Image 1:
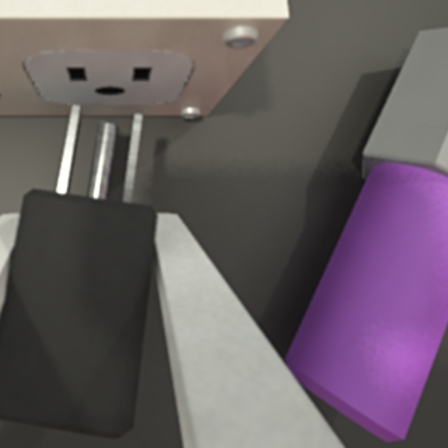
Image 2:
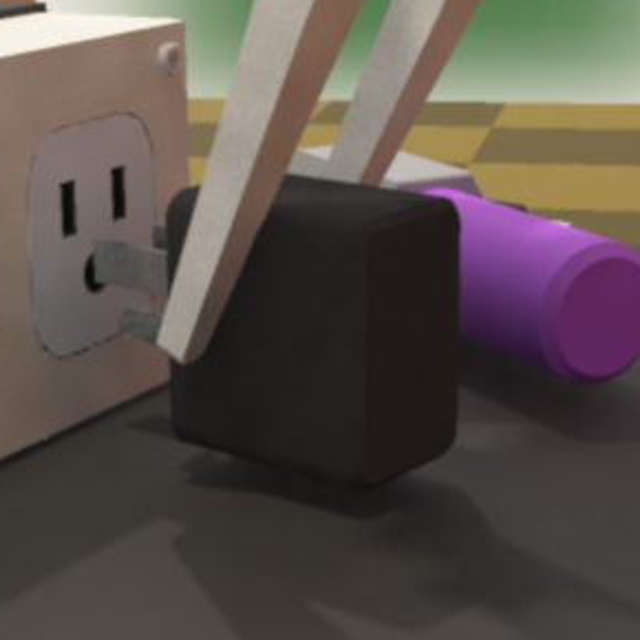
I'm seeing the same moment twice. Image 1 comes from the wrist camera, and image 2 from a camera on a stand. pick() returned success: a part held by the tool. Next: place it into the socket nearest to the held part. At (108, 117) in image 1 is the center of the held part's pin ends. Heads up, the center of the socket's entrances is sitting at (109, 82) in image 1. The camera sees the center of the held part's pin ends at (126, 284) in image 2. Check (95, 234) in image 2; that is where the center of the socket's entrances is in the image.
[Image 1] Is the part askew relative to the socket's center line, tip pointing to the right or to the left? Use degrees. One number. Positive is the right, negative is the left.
8

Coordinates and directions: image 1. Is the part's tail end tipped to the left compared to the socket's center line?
yes

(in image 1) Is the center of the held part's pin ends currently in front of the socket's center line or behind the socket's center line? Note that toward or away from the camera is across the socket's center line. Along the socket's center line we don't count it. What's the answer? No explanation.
behind

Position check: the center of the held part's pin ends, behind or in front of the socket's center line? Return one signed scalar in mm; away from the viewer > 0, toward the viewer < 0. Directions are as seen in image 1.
7.1

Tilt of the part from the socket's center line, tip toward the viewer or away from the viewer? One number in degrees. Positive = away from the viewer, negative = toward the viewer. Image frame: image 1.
-1

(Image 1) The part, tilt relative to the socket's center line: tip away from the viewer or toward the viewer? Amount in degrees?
1° toward

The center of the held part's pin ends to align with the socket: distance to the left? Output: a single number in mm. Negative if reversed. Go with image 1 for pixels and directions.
-0.3
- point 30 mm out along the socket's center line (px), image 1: (109, 232)
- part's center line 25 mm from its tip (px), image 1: (90, 234)
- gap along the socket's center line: 5.7 mm
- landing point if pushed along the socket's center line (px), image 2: (96, 280)
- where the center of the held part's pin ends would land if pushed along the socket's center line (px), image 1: (108, 92)

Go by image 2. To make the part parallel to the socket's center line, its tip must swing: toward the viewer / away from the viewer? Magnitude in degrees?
8° toward

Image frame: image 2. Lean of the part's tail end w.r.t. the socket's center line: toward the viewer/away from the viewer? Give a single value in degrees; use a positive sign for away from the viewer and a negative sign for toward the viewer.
-8
